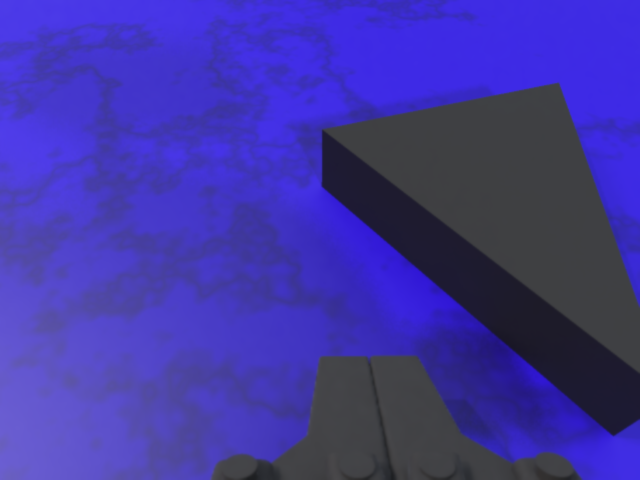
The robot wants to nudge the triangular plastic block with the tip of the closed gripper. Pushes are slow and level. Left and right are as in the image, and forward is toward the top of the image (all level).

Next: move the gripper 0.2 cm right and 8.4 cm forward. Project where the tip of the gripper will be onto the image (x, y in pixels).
(357, 134)

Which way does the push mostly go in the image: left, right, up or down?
up

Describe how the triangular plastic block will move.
It slides, and turns clockwise by about 20° (seen from above).
